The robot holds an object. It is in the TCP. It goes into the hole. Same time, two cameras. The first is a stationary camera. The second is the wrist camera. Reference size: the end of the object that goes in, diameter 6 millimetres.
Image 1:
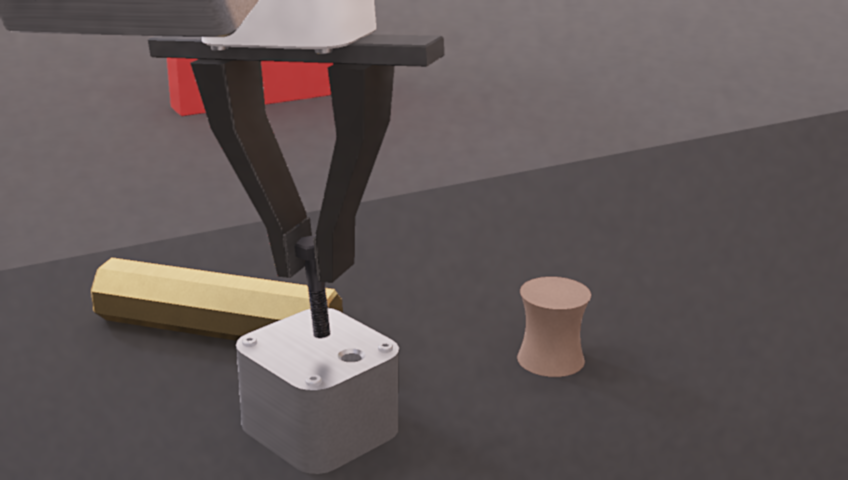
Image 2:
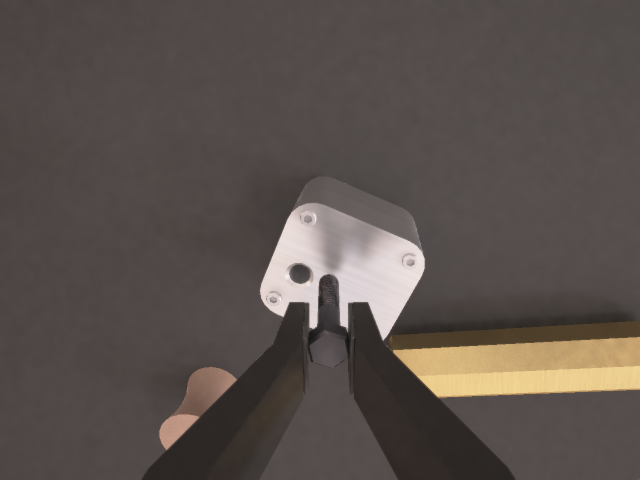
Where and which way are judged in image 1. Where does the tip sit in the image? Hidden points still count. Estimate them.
x=322, y=334

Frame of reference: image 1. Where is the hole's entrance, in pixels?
x=351, y=355

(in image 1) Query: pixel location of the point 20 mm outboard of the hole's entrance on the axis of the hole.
x=350, y=300

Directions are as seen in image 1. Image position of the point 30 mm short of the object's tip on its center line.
x=312, y=249

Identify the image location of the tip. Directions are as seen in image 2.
x=328, y=282

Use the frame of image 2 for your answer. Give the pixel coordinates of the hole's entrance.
x=299, y=275

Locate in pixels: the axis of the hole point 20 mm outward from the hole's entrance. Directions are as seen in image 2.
x=288, y=309

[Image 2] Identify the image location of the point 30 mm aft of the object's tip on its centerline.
x=328, y=343

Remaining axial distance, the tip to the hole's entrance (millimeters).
5.9 mm

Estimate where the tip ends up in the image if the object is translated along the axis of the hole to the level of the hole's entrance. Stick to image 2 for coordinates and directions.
x=330, y=273

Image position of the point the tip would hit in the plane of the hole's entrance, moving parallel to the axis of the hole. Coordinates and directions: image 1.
x=322, y=350

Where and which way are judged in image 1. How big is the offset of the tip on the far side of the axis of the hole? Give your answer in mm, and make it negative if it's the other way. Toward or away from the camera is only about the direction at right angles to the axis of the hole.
3.5

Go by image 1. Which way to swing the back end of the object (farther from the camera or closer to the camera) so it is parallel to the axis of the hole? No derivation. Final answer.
closer

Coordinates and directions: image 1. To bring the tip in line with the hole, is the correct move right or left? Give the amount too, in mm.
right, 9.2 mm

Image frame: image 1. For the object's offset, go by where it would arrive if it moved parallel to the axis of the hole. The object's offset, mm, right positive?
-9.2 mm

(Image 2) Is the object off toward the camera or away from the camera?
toward the camera

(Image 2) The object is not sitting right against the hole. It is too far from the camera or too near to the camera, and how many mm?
Too near to the camera, by 3.5 mm.
